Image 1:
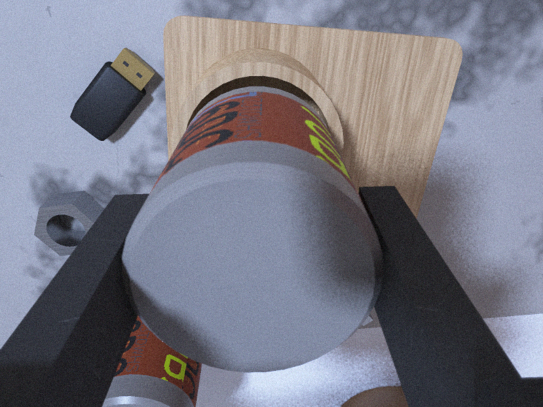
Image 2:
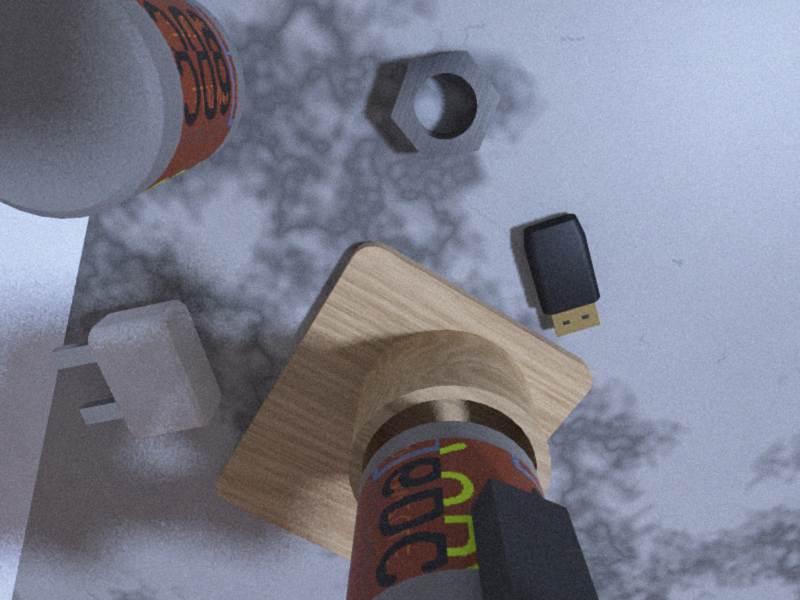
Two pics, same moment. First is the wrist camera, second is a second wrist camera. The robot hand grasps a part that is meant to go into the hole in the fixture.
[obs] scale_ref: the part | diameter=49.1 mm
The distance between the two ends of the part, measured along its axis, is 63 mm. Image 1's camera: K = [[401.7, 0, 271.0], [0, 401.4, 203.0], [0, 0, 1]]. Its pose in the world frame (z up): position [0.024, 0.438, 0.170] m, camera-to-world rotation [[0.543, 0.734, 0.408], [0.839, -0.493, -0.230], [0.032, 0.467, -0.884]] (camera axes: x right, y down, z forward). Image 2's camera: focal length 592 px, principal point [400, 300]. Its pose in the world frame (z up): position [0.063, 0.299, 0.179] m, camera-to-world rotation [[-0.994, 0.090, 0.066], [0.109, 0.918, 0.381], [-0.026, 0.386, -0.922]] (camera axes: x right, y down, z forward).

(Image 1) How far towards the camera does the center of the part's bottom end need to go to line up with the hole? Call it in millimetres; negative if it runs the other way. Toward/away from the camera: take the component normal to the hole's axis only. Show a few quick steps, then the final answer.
Image 1: leading end at [258, 162], hole at [258, 151]
Image 2: leading end at [448, 492], hole at [449, 473]
Let g be the gap along the axis, d the offset away from image 1's camera, and s the offset to the right in image 1
s ≈ 0.0 mm
In image 1 it looks 3.5 mm out along the axis: 0.35 g + 0.94 d = 3.5
In image 2 it looks 5.1 mm out along the axis: 0.63 g - 0.42 d + 0.66 s = 5.1
Solving: g = 8.5 mm, d = 0.6 mm
Final answer: 0.6
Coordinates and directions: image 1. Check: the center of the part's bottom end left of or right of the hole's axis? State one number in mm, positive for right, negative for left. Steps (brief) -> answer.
Leading end at [258, 162], hole at [258, 151]
Gap along the axis ≈ 8.5 mm
Pushed straight in, it lands at [258, 153]
Its miss has a component of 0.0 px right
Scale that way ≈ 2.93 px/mm
Offset = 0.0 / 2.93 = 0.0 mm
Final answer: 0.0
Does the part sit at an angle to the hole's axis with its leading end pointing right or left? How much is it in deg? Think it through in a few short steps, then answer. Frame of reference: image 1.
Leading end at [258, 162]
50 mm back along its center line: [254, 250]
If it were straight, that would be at [259, 250]
The difference has a component of 4.6 px left
At about 4.69 px/mm, that's 4.6 / 4.69 = 1.0 mm
Its tail end leans asin(1.0 / 50) = 1° that way, so its leading end points right
Final answer: Right, 1°
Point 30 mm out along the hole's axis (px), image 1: [258, 190]
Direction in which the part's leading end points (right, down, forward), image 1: [-0.01, -0.47, 0.88]
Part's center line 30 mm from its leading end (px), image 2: [456, 581]
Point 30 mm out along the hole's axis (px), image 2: [455, 554]
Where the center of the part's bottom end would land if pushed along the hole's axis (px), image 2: [447, 472]
